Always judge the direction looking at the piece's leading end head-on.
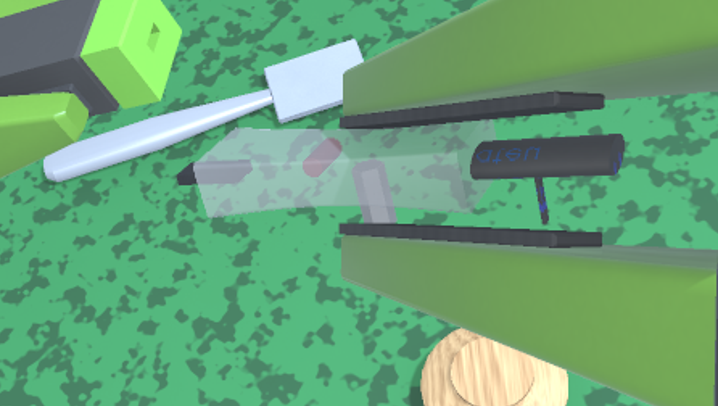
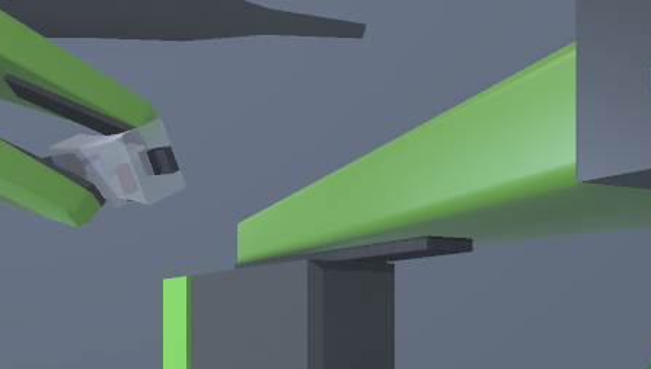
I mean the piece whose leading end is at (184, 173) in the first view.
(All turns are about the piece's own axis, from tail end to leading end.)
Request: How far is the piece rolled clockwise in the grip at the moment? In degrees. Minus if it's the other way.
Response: 27
